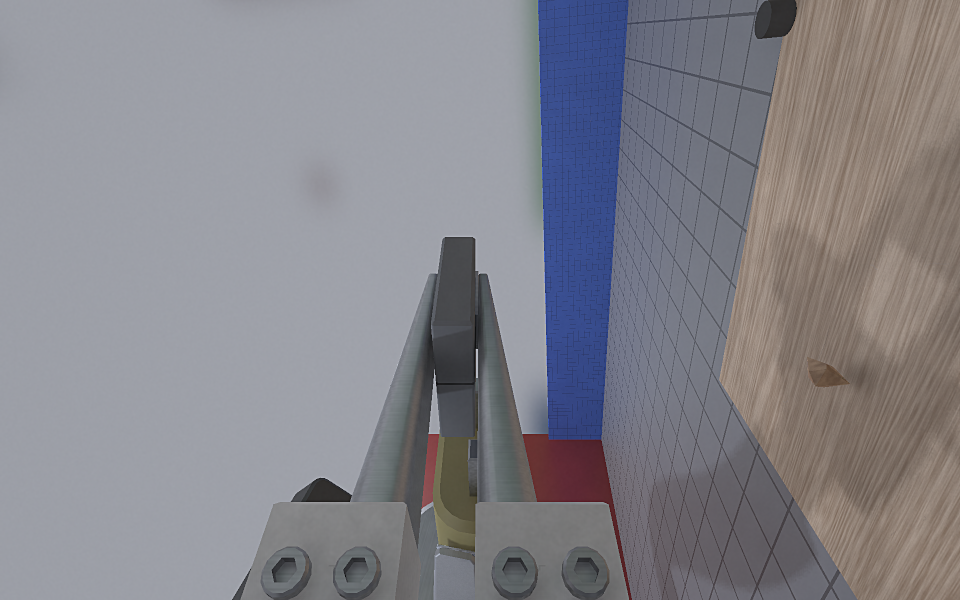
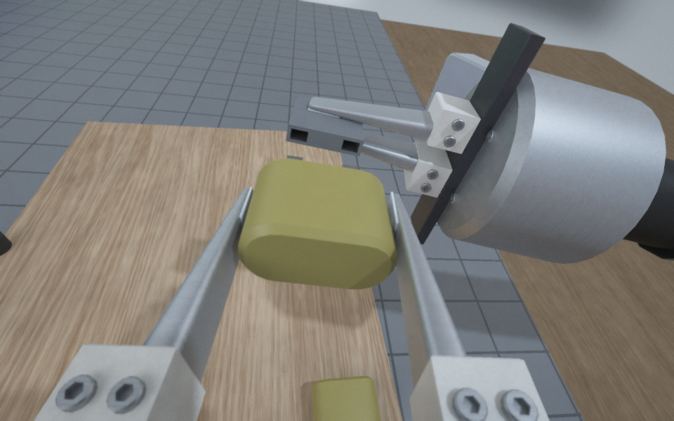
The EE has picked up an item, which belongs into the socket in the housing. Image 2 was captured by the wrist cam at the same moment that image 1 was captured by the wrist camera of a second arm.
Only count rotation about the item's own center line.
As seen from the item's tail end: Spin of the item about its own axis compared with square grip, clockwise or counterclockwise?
clockwise

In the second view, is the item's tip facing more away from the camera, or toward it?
away

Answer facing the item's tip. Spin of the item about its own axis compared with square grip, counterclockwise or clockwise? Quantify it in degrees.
10.3° counterclockwise
